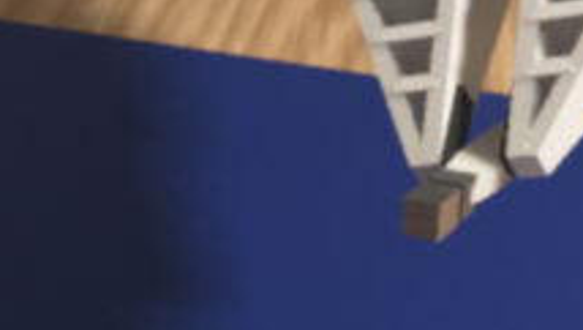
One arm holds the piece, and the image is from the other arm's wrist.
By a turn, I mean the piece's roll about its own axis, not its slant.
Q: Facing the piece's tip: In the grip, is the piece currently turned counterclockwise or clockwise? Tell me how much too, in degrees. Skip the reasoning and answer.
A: Clockwise, 15 degrees
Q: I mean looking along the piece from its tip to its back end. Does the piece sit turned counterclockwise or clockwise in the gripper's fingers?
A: Clockwise
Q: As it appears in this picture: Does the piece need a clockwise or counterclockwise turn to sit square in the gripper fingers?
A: Counterclockwise
